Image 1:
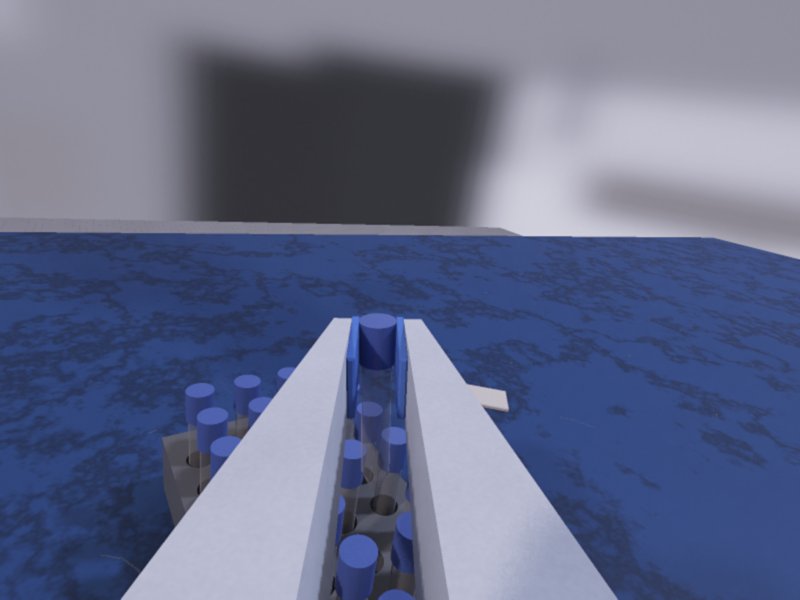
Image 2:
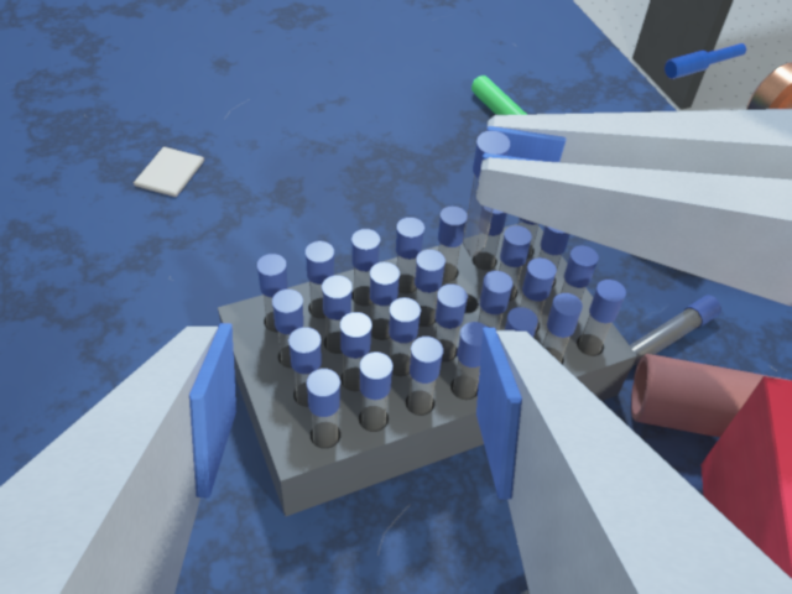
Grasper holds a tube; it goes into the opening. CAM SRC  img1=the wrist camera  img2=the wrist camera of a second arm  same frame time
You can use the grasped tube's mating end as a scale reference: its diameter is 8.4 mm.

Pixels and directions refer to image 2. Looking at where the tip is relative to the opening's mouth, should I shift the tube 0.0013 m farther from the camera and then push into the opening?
Not yet. Tilt the tube's tail end 6 deg farther from the camera, pivoting on its tip. Then make that move, and guide it straight in.
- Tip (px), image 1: (375, 488)
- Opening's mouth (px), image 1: (368, 560)
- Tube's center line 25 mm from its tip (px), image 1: (376, 420)
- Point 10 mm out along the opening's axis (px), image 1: (371, 537)
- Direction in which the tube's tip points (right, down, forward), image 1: [-0.03, 0.93, 0.36]
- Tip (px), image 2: (471, 254)
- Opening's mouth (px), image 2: (465, 303)
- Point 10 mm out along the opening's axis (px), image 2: (468, 286)
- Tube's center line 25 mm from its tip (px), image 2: (480, 210)
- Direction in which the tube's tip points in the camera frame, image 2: [-0.04, 0.56, 0.83]
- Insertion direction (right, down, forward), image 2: [-0.05, 0.65, 0.76]
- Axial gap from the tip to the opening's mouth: 0.0288 m
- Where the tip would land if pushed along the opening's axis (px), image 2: (462, 305)
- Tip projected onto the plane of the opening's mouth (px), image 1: (364, 557)
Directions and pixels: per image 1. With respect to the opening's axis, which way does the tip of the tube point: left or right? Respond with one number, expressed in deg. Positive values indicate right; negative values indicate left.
6
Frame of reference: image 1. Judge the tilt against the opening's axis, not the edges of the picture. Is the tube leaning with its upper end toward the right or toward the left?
Its upper end is leaning toward the left.
